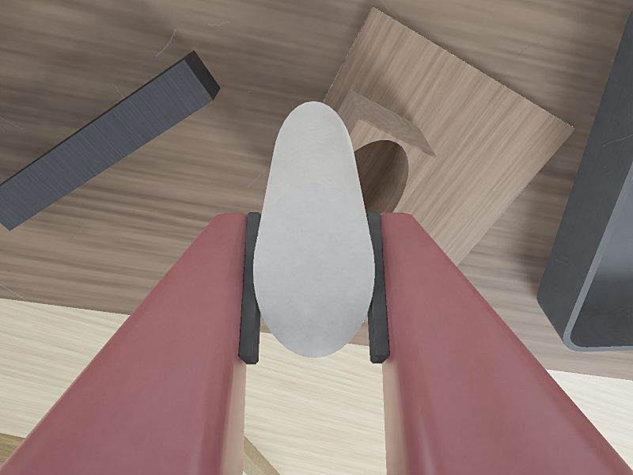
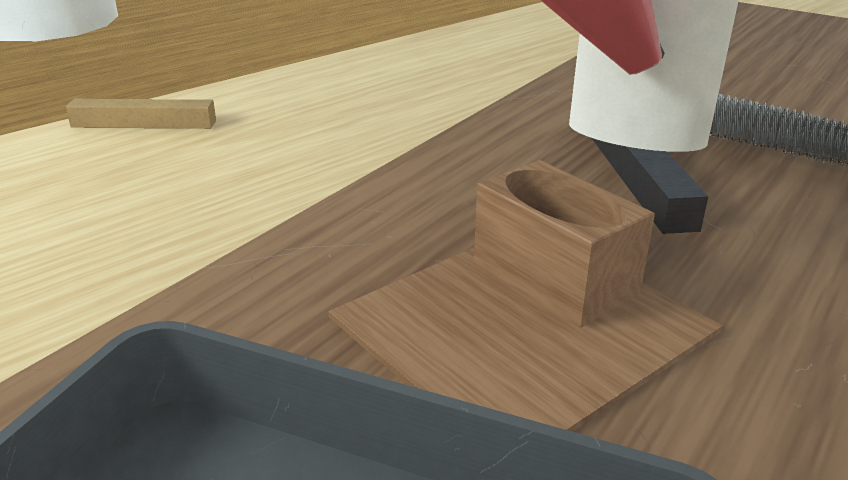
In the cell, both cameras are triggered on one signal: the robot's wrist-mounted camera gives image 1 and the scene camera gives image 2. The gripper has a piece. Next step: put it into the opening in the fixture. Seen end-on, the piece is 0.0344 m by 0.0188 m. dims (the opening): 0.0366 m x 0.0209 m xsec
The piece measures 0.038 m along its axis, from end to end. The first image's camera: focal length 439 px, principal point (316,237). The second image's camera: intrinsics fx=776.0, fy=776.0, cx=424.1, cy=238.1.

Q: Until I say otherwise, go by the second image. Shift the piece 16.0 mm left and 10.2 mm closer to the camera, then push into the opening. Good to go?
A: Not yet. Turn the piece 27.3° clockwise, as seen from its rear end. Then make that move, and slide it straight in.

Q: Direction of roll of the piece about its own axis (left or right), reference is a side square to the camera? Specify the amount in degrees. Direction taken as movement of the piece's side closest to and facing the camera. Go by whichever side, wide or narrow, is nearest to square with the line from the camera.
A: left, 7.2°
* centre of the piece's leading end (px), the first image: (313,177)
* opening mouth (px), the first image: (359,199)
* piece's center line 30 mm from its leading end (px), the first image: (313,254)
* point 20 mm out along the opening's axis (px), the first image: (368,240)
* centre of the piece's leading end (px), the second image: (636,133)
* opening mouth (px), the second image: (563,196)
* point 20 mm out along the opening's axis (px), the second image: (571,123)
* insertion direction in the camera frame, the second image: [0.00, 0.86, 0.51]
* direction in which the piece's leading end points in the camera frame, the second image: [-0.01, 0.86, 0.51]
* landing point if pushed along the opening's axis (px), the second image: (628,186)
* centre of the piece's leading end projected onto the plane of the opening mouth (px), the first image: (312,151)

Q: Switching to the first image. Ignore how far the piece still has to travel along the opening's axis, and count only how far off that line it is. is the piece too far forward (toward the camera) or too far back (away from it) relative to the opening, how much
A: too far forward, 15.7 mm

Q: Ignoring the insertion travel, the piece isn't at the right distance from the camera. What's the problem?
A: It's too close to the camera.
